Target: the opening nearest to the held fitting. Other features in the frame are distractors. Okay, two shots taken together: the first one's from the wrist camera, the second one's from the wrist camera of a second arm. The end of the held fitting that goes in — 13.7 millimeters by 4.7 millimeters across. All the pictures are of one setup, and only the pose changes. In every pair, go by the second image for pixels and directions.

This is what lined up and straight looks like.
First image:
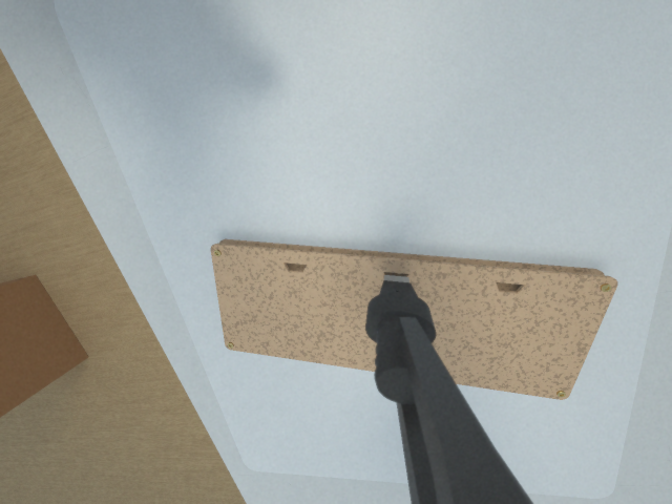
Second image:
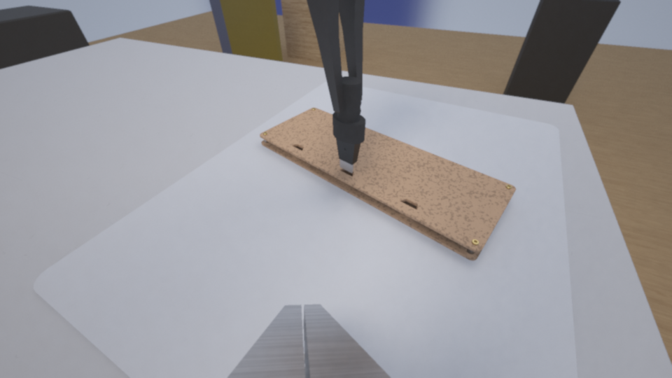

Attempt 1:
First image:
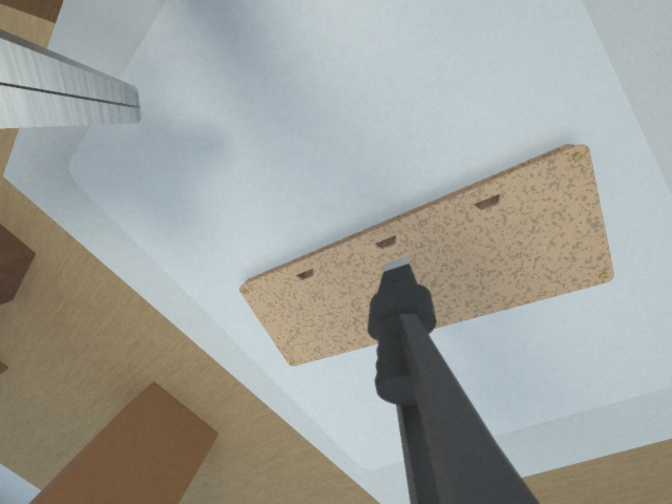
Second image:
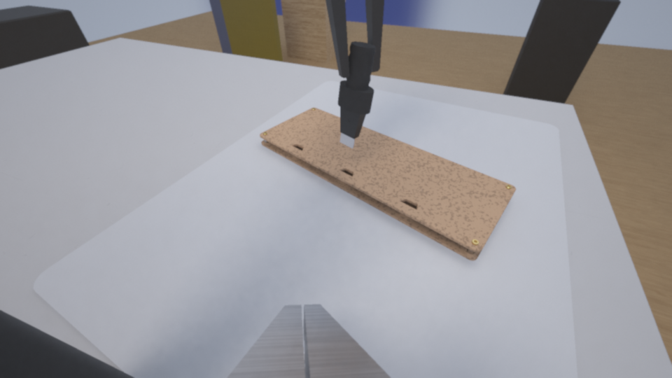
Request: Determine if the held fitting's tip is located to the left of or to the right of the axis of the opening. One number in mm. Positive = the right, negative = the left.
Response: 0
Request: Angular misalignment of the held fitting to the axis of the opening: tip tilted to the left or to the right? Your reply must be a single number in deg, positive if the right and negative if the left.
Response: -7
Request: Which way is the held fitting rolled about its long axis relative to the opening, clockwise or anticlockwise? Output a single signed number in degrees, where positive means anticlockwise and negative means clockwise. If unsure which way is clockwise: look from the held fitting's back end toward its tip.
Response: 0
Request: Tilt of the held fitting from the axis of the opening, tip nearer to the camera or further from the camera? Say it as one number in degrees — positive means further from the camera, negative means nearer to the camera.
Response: -3

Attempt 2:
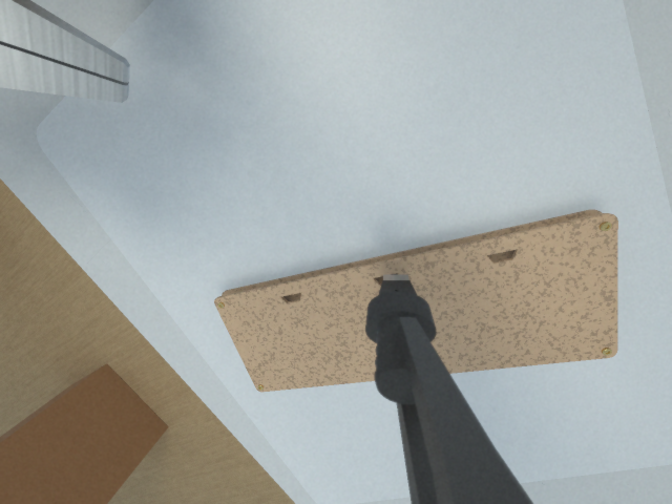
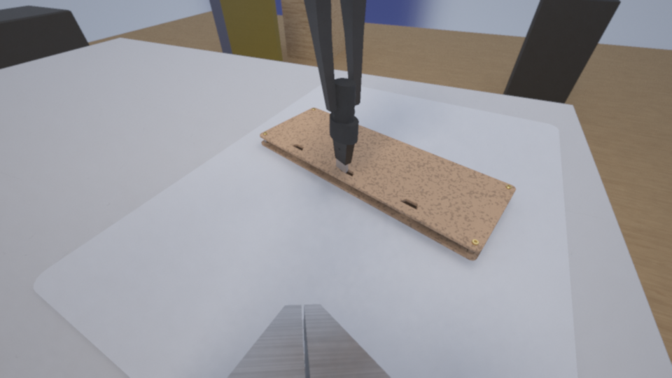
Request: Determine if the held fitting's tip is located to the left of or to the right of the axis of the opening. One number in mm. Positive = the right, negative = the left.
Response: -4
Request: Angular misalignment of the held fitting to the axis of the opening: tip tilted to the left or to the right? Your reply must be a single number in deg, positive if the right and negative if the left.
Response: 0
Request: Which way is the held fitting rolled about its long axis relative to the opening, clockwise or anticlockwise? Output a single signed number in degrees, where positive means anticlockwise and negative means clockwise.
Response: -13
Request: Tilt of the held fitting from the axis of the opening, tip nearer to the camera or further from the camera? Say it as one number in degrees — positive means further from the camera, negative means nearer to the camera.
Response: 0

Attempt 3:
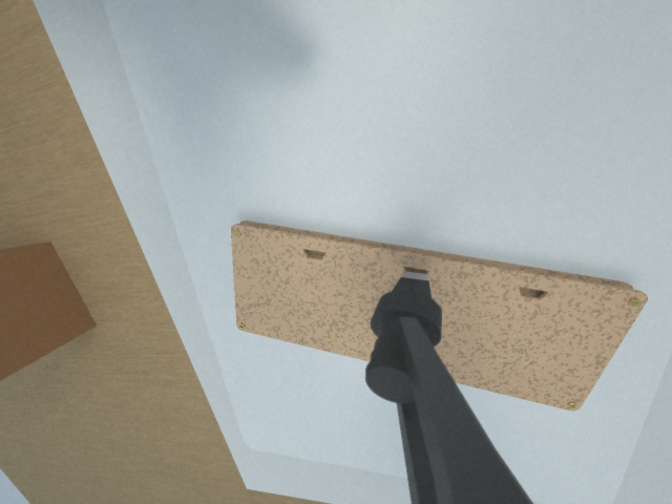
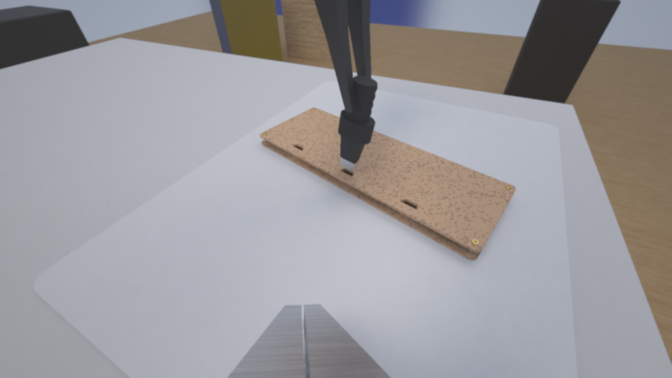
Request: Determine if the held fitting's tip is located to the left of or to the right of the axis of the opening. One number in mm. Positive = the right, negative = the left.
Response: 0
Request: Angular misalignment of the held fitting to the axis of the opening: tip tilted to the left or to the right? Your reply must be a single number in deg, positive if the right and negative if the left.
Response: -8
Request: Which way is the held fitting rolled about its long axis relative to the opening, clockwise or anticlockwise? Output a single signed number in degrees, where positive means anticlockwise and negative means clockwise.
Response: 7
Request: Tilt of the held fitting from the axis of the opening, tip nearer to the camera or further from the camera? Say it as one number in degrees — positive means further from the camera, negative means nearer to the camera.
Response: 2

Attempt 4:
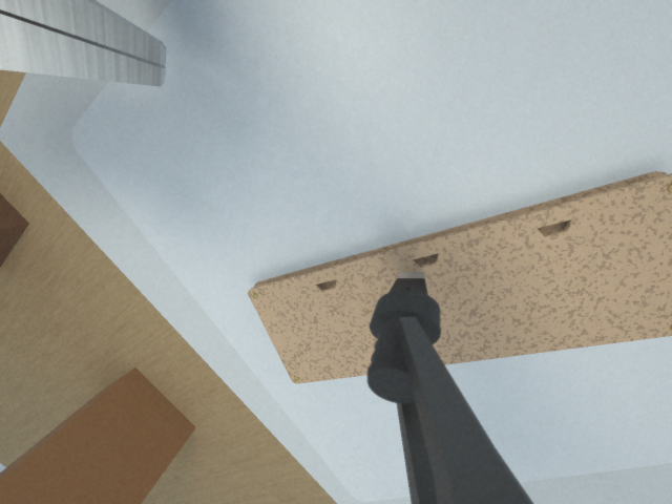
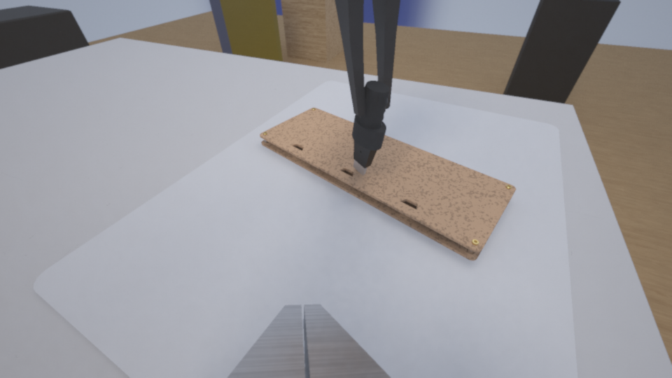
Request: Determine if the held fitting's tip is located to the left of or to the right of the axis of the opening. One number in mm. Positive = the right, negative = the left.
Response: 11
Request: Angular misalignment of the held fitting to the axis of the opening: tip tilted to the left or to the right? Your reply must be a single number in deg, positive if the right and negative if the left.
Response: -6
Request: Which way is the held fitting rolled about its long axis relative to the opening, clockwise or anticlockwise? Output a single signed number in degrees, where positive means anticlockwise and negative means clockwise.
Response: -11
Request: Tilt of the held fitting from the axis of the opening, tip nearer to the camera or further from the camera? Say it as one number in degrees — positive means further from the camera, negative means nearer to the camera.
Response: 5

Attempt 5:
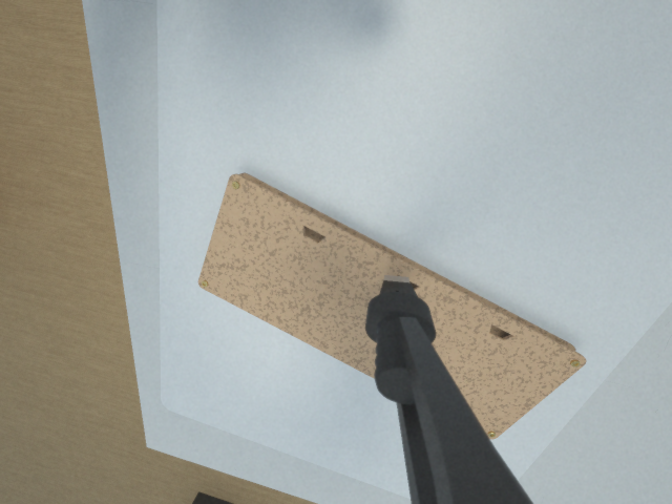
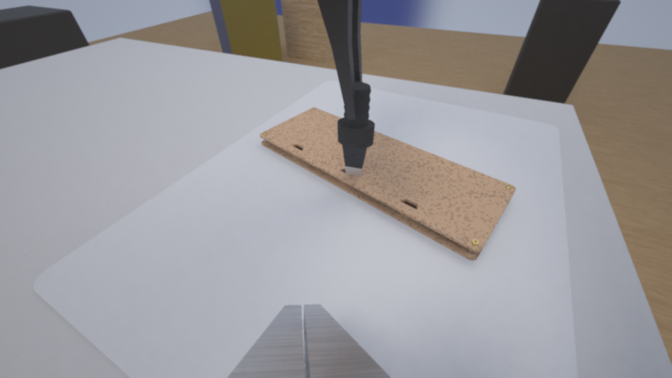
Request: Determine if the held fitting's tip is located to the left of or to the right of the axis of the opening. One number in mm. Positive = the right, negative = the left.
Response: 5
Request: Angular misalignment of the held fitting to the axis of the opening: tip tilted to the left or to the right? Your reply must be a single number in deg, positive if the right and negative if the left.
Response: 0
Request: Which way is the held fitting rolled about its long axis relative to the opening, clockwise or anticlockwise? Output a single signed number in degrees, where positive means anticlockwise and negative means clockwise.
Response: 25
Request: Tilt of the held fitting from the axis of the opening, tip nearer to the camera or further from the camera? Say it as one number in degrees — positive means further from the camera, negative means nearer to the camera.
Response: 0
